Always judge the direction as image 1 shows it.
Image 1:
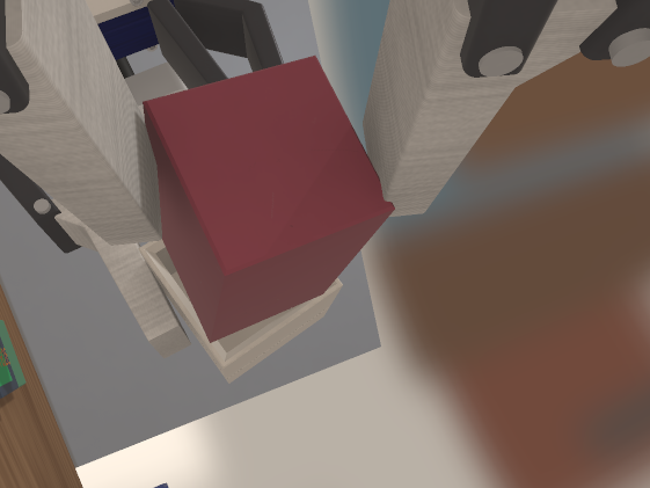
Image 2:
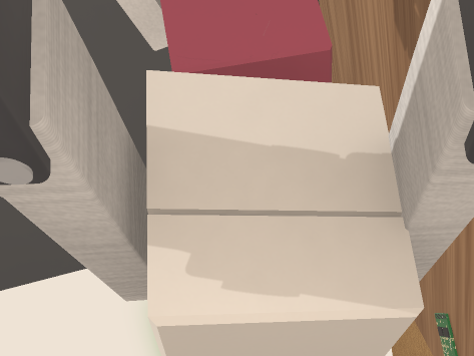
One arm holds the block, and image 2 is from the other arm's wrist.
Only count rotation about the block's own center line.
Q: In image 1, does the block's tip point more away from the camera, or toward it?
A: away
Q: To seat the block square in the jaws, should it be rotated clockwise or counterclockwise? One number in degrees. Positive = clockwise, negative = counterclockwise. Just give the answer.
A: +19
